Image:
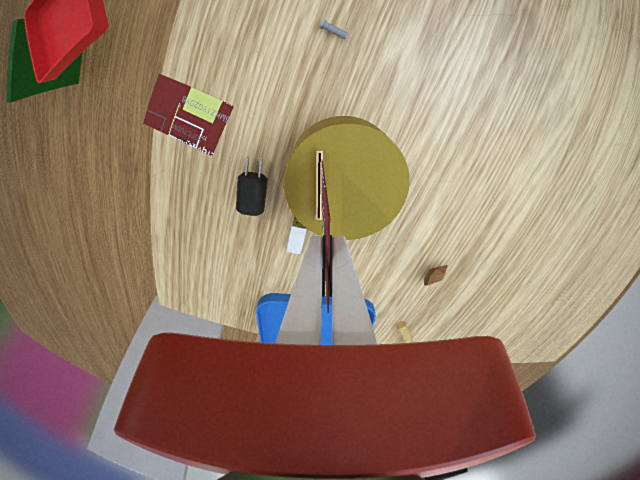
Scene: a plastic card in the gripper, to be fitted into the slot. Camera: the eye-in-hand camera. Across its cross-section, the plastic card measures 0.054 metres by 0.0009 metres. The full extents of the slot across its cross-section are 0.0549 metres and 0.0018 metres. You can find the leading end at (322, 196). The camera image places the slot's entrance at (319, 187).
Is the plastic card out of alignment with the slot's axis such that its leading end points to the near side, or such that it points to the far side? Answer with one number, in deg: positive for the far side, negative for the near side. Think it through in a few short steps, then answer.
If it were straight, the plastic card would be seen about 25° from end-on
It's seen about 23° from end-on
Its back end leans 25 - 23 = 2° to the near side, so its leading end points to the far side
So: 2
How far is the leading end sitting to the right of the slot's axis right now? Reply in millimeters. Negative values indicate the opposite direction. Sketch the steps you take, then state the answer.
Leading end at (322, 196), slot at (319, 187)
Gap along the axis ≈ 15.4 mm
Pushed straight in, it lands at (322, 187)
Its miss has a component of 3.0 px right
Scale that way ≈ 1.31 px/mm
Offset = 3.0 / 1.31 = 2.3 mm
So: 2.3
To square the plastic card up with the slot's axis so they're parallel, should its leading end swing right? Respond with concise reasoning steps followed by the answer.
Leading end at (322, 196)
50 mm back along its center line: (325, 231)
If it were straight, that would be at (322, 234)
The difference has a component of 2.5 px right
At about 1.81 px/mm, that's 2.5 / 1.81 = 1.4 mm
Its back end leans asin(1.4 / 50) = 2° that way, so its leading end points left
So: Yes
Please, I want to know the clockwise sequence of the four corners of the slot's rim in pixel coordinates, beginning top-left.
(318, 153), (320, 153), (319, 217), (317, 217)
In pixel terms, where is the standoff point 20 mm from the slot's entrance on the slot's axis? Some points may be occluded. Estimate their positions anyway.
(319, 198)
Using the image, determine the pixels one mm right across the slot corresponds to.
1.3
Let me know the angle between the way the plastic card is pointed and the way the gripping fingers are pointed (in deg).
5
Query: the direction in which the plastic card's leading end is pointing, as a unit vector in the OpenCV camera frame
[-0.03, -0.53, 0.85]
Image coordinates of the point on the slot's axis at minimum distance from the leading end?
(319, 195)
